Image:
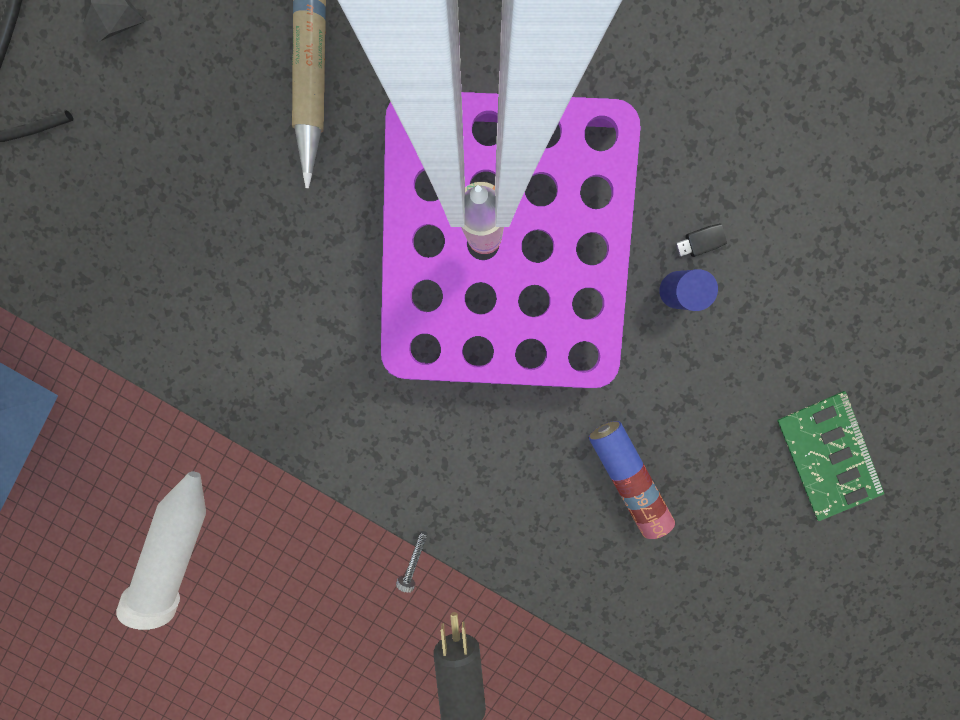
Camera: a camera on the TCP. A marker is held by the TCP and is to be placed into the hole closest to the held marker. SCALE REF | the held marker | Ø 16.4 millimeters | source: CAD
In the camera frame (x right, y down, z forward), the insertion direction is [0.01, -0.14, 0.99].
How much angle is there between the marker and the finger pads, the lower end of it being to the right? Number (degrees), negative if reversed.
1
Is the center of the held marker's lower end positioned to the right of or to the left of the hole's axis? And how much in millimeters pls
right, 1.0 mm
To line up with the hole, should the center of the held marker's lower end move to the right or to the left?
left
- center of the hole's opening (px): [483, 243]
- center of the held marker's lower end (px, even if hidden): [484, 236]
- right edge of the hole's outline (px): [499, 243]
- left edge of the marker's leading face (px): [469, 236]
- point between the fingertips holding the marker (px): [480, 205]
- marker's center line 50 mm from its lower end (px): [482, 222]
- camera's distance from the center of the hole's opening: 27.7 cm
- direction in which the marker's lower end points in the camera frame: [0.02, -0.13, 0.99]
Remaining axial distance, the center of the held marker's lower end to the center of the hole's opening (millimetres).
Hard to tell when looking along the axis: about 11 to 40 mm. A look from the side would settle it.
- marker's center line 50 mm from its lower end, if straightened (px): [483, 224]
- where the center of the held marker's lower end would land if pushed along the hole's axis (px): [484, 241]
